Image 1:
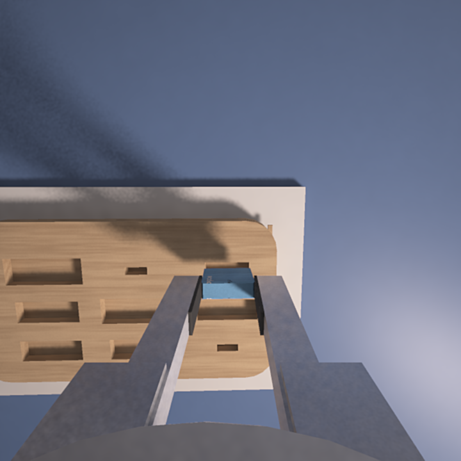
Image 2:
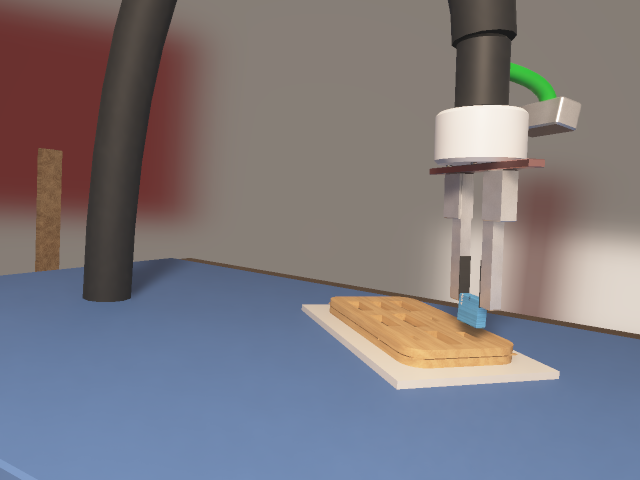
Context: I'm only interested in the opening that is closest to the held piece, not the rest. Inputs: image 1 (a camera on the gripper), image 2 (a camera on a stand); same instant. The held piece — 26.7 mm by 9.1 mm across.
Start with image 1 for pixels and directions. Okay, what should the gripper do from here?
It's lined up and straight, so guide it straight in.
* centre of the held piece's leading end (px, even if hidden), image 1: (227, 275)
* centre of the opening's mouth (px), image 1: (227, 270)
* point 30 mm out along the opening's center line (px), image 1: (227, 287)
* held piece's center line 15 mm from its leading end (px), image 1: (227, 284)
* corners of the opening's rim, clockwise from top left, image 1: (204, 262), (249, 262), (249, 277), (205, 277)
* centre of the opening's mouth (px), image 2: (469, 336)
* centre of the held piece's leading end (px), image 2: (470, 324)
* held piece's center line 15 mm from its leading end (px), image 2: (472, 306)
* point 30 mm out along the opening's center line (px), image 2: (472, 302)
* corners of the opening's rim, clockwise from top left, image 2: (455, 332), (464, 332), (484, 341), (474, 341)
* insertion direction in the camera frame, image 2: [-0.08, 0.99, 0.09]
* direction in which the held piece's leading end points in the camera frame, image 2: [-0.08, 0.99, 0.10]
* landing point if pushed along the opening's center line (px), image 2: (469, 336)
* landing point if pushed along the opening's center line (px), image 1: (227, 269)
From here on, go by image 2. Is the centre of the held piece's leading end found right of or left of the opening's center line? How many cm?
0.01 cm right
